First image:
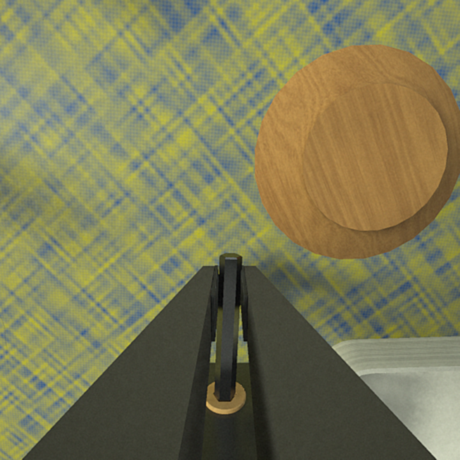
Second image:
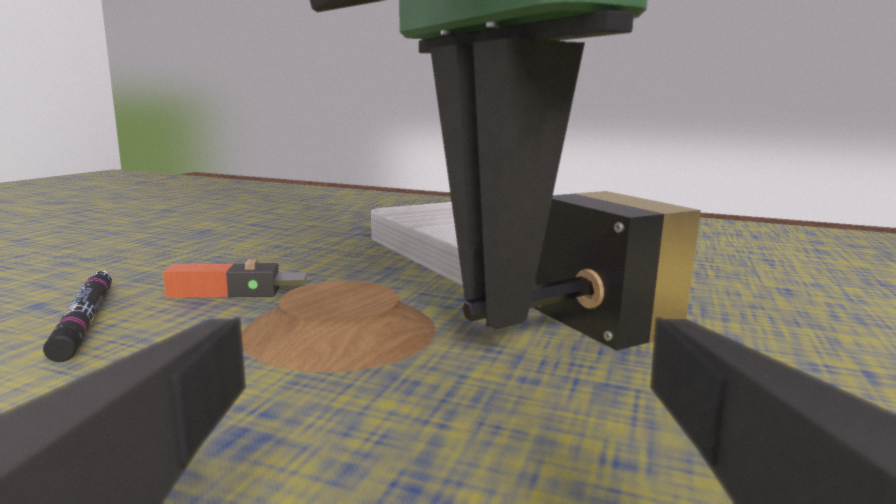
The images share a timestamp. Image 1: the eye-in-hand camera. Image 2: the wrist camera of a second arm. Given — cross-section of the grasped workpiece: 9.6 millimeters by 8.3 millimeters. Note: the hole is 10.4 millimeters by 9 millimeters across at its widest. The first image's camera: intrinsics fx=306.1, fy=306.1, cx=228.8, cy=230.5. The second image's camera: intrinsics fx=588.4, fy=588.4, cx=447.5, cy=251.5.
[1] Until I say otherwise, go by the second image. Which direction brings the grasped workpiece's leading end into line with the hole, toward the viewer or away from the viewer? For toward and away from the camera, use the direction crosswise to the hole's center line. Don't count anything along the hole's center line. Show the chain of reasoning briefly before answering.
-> The second image: tip at (584, 285), hole at (586, 289)
The first image: tip at (224, 394), hole at (224, 393)
Let g be the gap along the axis, d the offset away from the second image's camera, and s the offset downward in the second image
s ≈ -2.0 mm
In the second image it looks 0.5 mm out along the axis: 0.75 g + 0.66 d = 0.5
In the first image it looks -0.1 mm across the axis (right is positive): 0.93 d - 0.38 s = -0.1
Solving: g = 1.5 mm, d = -0.9 mm
Answer: Away

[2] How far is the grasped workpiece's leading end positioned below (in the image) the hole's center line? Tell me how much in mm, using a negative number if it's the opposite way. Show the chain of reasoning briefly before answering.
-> Tip at (584, 285), hole at (586, 289)
Gap along the axis ≈ 1.4 mm
Pushed straight in, it lands at (587, 284)
Its miss has a component of 4.3 px toward the top of the picture
Scale that way ≈ 2.09 px/mm
Offset = 4.3 / 2.09 = 2.1 mm
Answer: -2.1

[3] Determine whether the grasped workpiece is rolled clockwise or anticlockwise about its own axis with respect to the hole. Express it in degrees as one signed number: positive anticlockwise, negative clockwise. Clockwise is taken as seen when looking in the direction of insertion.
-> 0

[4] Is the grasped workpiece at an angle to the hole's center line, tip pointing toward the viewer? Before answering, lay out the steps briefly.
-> Tip at (584, 285)
50 mm back along its center line: (495, 305)
If it were straight, that would be at (498, 300)
The difference has a component of 3.8 px away from the viewer
At about 1.22 px/mm, that's 3.8 / 1.22 = 3.1 mm
Its rear end leans asin(3.1 / 50) = 4° that way, so its tip points toward the viewer
Answer: Yes
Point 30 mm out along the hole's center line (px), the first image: (224, 335)
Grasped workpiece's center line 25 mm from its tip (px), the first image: (227, 343)
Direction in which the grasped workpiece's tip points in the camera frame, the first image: [-0.04, 0.98, 0.18]
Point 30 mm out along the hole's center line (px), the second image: (536, 298)
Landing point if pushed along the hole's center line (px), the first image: (224, 397)
